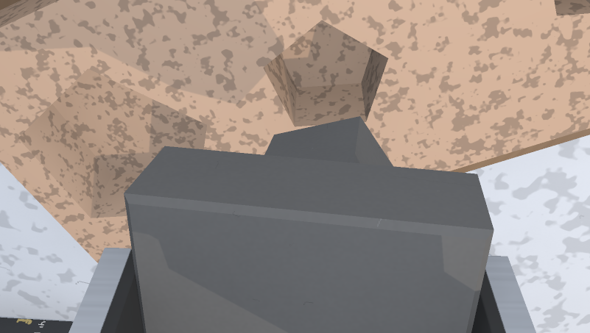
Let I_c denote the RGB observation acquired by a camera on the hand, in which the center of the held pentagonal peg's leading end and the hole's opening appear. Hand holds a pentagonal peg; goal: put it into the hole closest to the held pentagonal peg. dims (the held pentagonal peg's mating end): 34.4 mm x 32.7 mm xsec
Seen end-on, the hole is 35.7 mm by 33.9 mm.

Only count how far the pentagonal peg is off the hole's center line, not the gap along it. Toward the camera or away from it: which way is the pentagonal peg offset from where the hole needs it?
Away
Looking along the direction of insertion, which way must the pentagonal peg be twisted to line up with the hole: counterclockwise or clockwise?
counterclockwise
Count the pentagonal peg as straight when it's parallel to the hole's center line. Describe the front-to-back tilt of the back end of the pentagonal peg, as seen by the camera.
Leaning toward the camera
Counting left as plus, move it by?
0.6 mm
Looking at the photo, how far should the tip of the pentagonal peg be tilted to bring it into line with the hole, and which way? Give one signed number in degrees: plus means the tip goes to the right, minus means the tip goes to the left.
-7°
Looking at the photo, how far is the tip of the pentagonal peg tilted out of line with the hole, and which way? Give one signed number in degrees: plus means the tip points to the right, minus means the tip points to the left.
7°
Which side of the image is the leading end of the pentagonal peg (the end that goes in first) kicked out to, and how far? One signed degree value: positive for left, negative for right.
-7°
